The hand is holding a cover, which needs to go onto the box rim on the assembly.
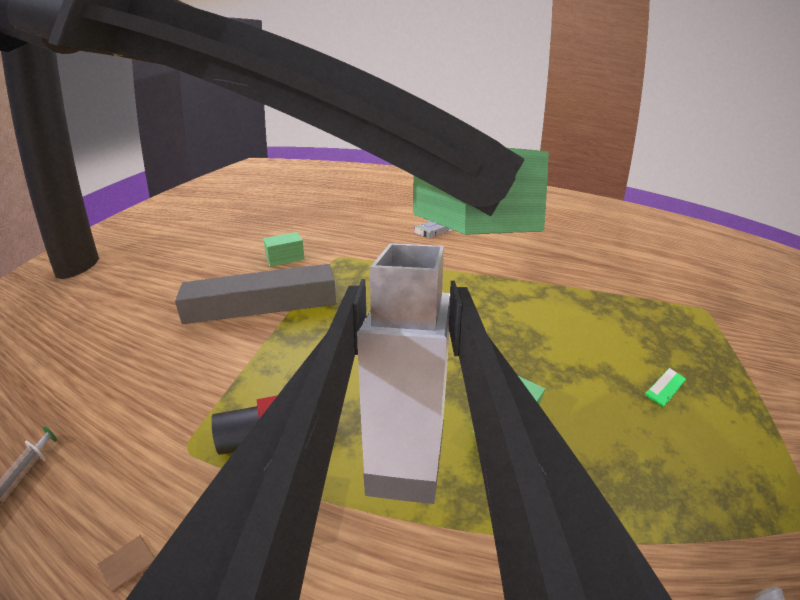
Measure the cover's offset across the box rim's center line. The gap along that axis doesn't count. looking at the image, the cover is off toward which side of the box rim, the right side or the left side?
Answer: the right side
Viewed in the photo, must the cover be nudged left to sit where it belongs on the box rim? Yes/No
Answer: Yes
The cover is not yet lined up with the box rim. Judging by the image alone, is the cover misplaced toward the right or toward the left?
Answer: Toward the right
